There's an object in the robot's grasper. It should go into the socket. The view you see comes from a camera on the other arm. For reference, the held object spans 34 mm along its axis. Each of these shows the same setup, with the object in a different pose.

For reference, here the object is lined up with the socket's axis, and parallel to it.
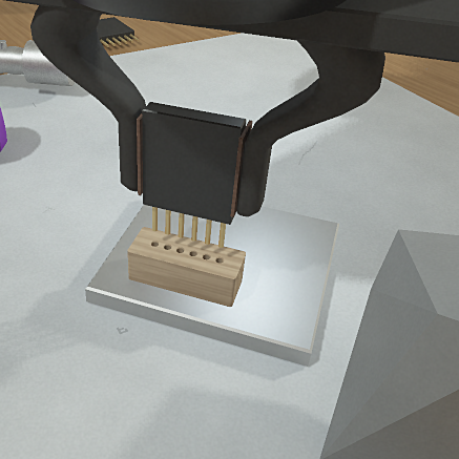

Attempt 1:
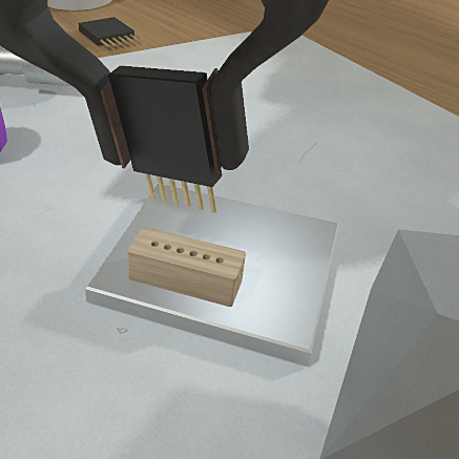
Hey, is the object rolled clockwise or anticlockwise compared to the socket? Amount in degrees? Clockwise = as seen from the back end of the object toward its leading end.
Clockwise, 12.2 degrees
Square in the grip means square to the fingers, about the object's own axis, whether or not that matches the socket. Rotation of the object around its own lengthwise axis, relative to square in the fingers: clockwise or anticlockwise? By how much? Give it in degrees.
Clockwise, 12.2 degrees
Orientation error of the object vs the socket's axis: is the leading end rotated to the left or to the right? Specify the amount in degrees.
Right, 11.6 degrees
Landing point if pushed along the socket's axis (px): (180, 246)

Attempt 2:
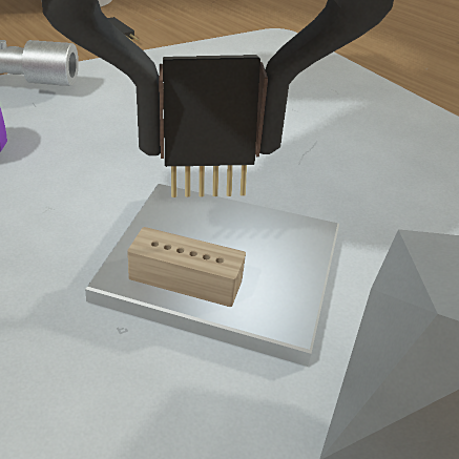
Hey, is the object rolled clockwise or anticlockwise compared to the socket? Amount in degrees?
Anticlockwise, 20.8 degrees
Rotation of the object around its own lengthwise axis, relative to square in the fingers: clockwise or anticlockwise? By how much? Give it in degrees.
Anticlockwise, 0.2 degrees
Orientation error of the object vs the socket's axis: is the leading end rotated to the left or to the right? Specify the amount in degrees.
Right, 2.9 degrees
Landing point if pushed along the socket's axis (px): (205, 231)

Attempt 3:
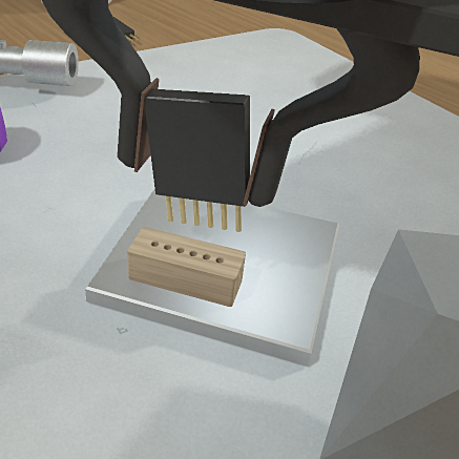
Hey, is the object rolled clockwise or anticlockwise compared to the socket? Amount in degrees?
Clockwise, 0.2 degrees
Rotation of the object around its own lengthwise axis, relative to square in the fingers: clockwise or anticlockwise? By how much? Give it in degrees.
Anticlockwise, 0.2 degrees
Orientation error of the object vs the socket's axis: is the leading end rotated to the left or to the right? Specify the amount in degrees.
Right, 6.2 degrees
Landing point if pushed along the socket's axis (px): (202, 251)

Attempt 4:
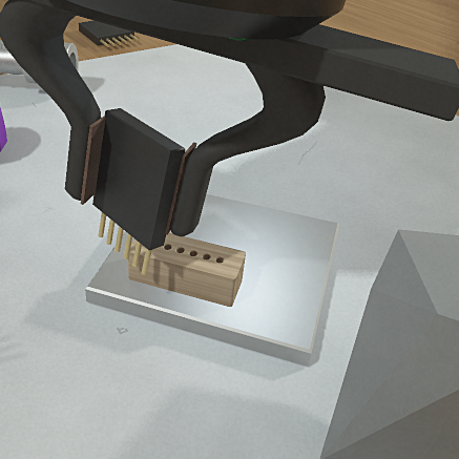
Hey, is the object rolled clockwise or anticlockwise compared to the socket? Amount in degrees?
Clockwise, 27.8 degrees
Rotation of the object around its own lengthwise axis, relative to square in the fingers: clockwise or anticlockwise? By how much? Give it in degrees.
Clockwise, 27.8 degrees
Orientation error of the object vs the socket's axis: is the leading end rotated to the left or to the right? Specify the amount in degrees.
Left, 9.8 degrees
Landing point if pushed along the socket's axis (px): (121, 258)

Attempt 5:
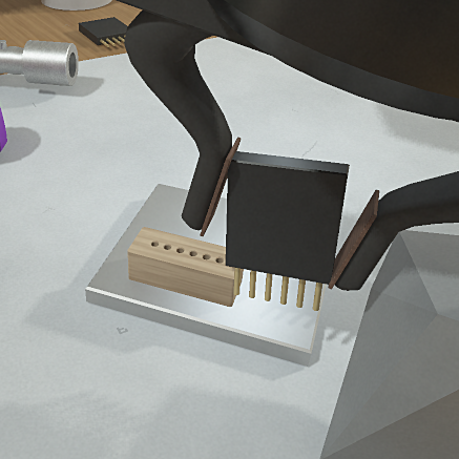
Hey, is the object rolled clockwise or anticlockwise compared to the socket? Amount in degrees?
Anticlockwise, 0.5 degrees
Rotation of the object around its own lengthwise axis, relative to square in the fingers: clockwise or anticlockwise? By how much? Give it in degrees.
Clockwise, 1.0 degrees
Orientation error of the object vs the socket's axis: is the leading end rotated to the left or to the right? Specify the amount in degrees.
Right, 3.9 degrees
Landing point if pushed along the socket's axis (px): (272, 314)

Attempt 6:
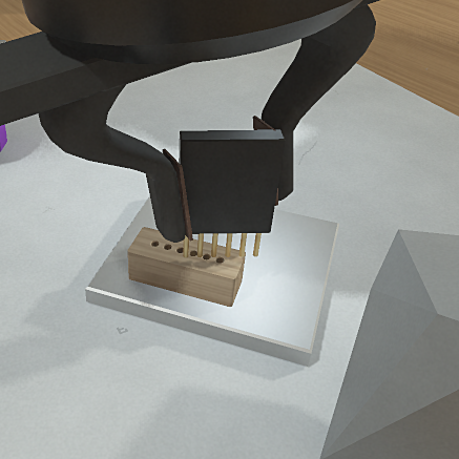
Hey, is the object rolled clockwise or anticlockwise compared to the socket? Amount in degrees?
Anticlockwise, 22.3 degrees
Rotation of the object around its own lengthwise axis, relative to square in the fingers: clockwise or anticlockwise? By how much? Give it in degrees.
Clockwise, 22.7 degrees
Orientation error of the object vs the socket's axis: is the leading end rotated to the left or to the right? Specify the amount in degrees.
Right, 0.4 degrees
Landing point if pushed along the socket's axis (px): (220, 259)

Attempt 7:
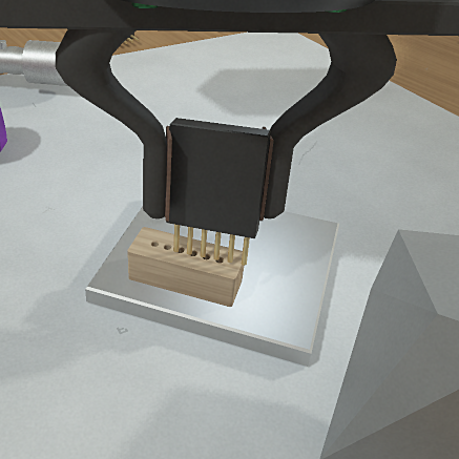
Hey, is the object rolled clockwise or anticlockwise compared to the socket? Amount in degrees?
Anticlockwise, 2.2 degrees
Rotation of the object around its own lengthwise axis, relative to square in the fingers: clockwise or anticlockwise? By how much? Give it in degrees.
Clockwise, 21.2 degrees
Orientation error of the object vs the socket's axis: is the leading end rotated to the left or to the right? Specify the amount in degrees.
0.0 degrees
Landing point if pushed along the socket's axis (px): (209, 259)
